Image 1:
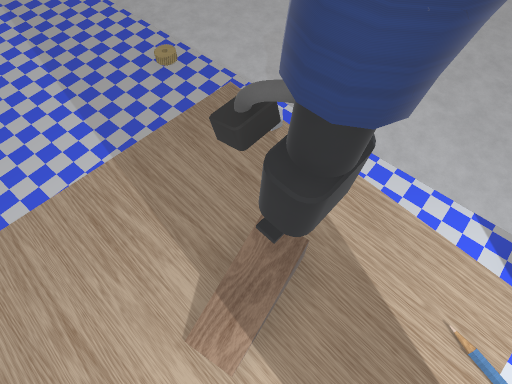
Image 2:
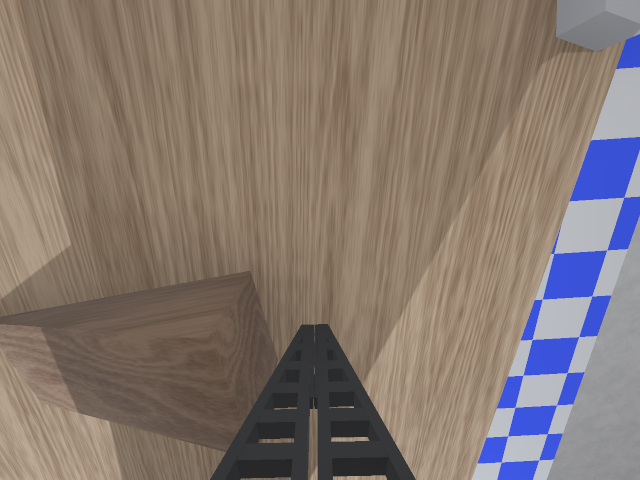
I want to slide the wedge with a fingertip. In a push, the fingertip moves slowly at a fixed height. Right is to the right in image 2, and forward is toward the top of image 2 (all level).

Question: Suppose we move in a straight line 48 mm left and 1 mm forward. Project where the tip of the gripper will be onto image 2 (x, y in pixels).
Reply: (191, 328)

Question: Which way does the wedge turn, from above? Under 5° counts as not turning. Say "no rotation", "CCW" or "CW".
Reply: CCW
